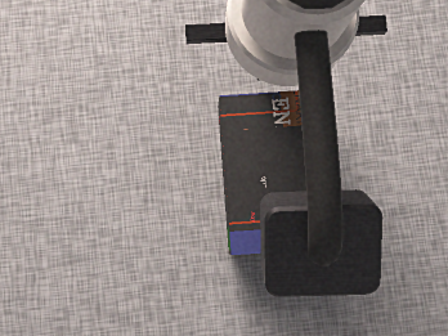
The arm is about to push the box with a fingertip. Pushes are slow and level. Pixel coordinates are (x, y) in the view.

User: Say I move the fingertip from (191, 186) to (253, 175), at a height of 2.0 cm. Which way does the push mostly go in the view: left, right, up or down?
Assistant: right

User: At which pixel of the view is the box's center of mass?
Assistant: (275, 172)

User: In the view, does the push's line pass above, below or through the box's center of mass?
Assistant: Through it

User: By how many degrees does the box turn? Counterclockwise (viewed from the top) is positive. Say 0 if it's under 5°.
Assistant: 0
